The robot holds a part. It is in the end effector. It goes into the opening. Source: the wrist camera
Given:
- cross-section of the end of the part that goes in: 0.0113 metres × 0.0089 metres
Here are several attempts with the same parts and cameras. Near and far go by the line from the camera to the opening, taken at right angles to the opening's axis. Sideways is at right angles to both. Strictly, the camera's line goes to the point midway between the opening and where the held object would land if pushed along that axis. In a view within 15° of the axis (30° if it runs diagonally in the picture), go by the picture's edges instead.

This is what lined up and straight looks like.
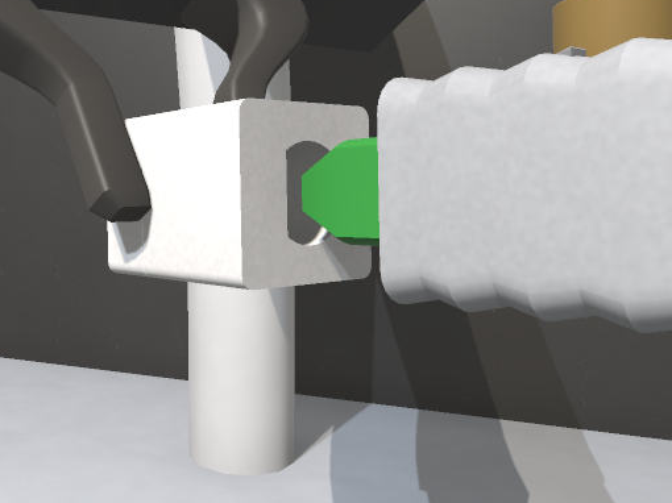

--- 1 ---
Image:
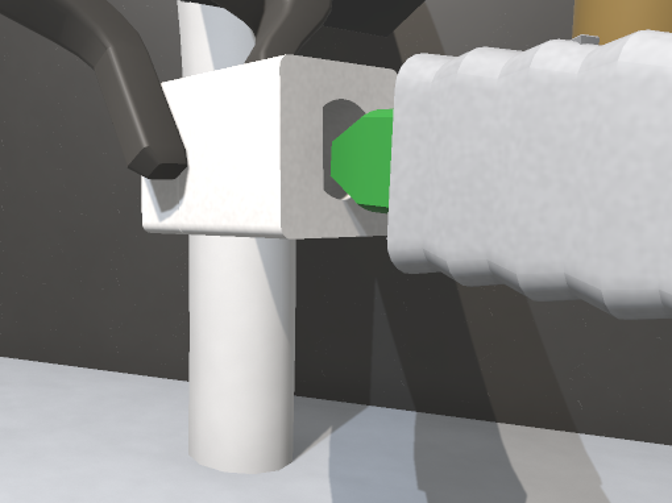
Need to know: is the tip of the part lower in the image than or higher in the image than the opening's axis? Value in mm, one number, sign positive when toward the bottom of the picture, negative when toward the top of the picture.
1.1
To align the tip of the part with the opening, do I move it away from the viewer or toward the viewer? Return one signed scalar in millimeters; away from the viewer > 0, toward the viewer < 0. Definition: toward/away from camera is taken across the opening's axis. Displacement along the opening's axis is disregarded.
1.3
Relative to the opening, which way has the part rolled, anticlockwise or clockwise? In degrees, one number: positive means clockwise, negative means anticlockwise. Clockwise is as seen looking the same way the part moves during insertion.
-1

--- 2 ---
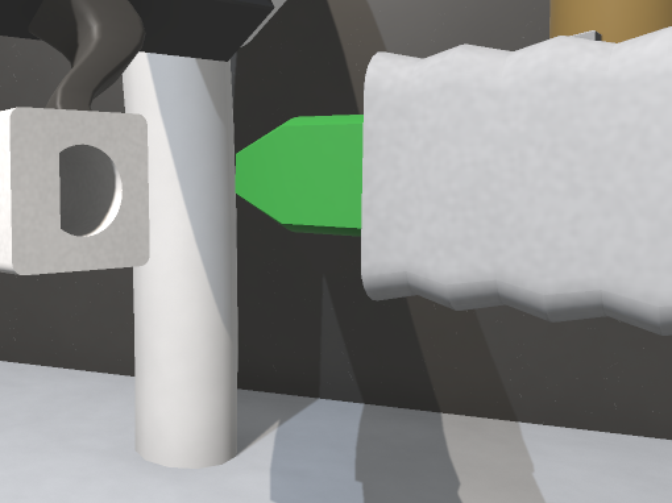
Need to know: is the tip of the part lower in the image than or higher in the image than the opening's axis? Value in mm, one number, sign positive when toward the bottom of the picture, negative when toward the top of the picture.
-1.1
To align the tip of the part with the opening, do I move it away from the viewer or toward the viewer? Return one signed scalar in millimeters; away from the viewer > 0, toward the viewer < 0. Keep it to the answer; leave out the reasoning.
-2.7
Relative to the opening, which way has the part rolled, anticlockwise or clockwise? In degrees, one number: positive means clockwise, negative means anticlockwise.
-1

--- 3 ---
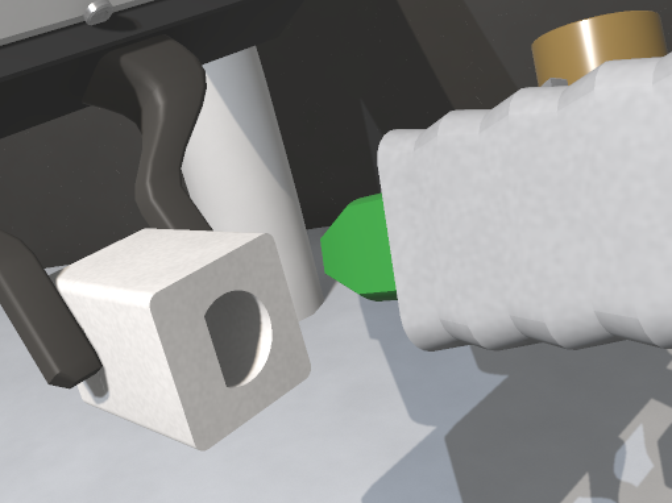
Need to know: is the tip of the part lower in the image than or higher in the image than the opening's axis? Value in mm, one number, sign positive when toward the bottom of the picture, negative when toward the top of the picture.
-11.3
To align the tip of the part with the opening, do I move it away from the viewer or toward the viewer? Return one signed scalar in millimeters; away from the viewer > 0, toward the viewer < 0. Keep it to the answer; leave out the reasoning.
-2.8
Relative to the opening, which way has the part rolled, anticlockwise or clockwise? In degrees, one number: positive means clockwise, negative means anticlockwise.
20

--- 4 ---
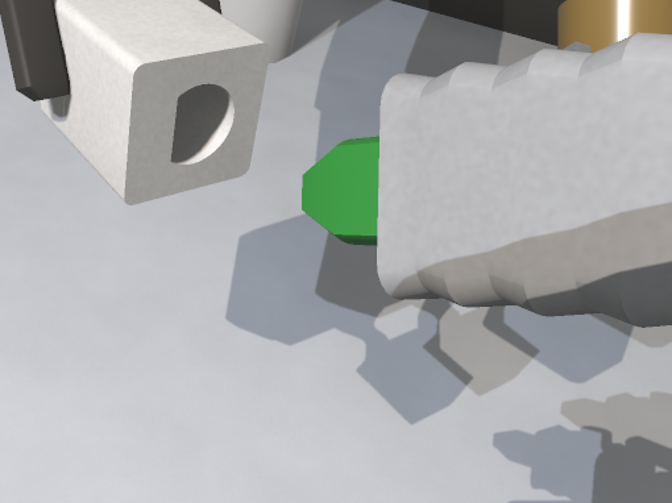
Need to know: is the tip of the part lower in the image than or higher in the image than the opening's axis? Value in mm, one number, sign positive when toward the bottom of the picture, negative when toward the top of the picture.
-2.4
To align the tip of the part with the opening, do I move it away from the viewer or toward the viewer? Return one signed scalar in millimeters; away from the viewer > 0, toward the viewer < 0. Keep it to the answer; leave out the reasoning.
-0.4
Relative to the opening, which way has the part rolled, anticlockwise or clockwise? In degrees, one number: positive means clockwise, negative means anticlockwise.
18

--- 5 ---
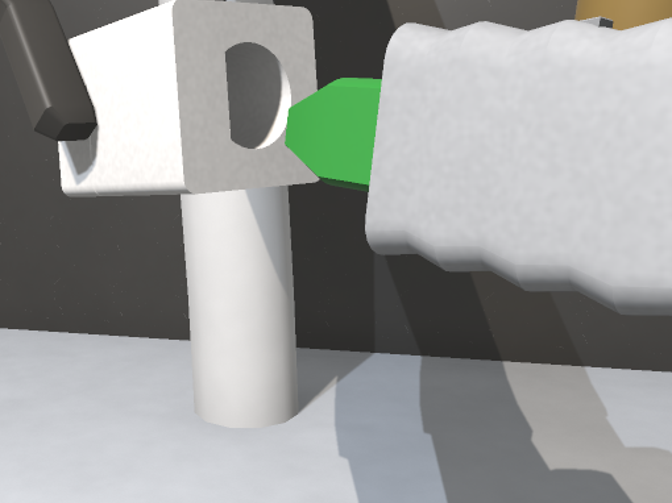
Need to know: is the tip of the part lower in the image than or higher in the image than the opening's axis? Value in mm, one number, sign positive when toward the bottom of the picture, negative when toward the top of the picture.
4.1
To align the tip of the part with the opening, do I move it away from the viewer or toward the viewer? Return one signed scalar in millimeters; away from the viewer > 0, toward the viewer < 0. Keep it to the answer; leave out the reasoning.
-2.7
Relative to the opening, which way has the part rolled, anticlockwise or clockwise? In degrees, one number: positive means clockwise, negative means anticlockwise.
4
